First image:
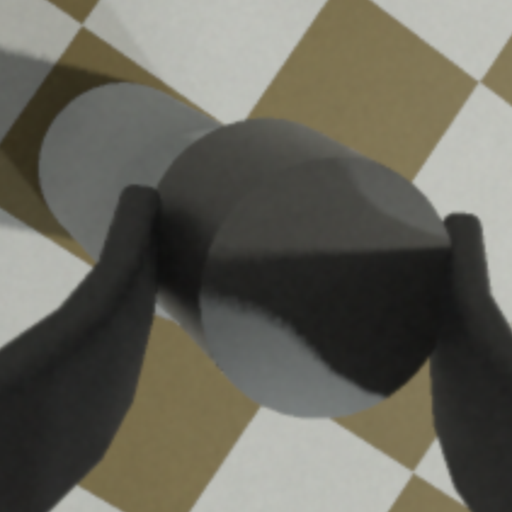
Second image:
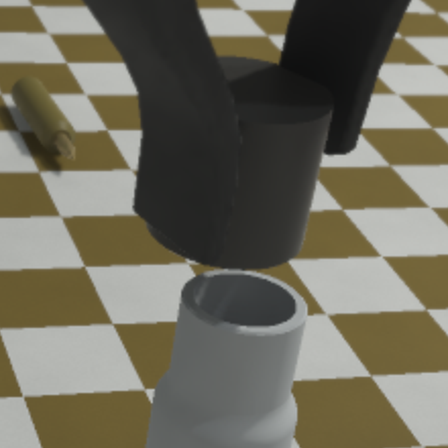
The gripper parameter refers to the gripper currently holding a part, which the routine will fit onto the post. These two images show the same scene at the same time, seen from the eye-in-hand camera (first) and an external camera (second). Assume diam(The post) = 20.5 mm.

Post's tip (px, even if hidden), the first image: (244, 260)
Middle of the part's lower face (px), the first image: (259, 234)
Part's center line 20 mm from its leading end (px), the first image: (317, 279)
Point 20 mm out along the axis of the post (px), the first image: (297, 301)
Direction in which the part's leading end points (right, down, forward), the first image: [-0.34, -0.14, 0.93]
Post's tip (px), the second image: (244, 299)
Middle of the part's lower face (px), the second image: (223, 230)
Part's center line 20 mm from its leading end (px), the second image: (245, 113)
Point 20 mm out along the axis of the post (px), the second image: (265, 187)
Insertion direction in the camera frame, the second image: [-0.10, 0.83, 0.54]
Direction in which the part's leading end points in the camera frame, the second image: [-0.12, 0.83, 0.55]
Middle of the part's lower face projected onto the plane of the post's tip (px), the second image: (213, 289)
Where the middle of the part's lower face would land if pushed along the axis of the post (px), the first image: (232, 215)
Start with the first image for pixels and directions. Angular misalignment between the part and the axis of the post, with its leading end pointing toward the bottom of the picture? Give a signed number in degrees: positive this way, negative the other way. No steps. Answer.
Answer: -1
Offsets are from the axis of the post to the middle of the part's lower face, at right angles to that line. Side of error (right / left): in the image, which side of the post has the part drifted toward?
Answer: Left
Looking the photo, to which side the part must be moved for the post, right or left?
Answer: Right
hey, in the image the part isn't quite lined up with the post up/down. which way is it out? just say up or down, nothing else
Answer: up
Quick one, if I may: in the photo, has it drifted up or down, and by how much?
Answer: Up, 5.2 mm
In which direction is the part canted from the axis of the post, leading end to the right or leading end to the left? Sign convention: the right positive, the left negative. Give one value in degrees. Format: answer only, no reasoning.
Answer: 0
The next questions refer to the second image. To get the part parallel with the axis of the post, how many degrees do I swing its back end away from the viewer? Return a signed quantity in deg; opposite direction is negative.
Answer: 1
